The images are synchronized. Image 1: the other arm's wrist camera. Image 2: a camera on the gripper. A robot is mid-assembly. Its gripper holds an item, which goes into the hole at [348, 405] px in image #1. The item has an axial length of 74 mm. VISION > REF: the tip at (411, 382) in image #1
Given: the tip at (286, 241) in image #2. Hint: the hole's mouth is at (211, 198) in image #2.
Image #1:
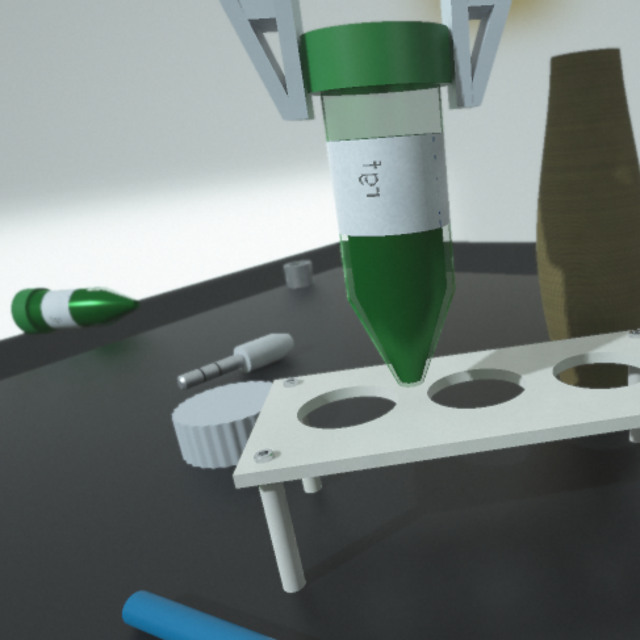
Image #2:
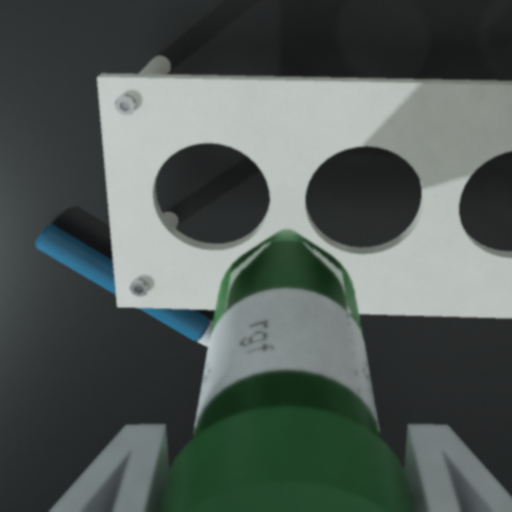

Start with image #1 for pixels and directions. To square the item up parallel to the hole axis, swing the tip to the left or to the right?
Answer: right

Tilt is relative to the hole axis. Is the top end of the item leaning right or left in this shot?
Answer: Right.

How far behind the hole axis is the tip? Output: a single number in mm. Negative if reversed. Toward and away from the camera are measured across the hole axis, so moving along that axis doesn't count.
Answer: -7.5

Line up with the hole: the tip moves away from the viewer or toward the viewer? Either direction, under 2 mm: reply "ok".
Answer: away

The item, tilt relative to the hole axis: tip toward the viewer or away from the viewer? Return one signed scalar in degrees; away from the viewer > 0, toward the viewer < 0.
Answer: 0

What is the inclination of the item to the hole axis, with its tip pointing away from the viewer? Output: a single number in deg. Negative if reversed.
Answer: 0
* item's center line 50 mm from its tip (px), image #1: (388, 161)
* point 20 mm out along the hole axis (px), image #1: (334, 328)
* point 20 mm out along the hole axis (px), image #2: (196, 243)
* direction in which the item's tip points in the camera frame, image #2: [0.00, -0.35, 0.94]
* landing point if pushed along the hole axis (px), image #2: (287, 227)
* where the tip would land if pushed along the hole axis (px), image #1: (414, 406)

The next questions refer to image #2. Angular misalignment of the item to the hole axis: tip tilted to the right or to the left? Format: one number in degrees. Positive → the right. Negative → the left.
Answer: -2
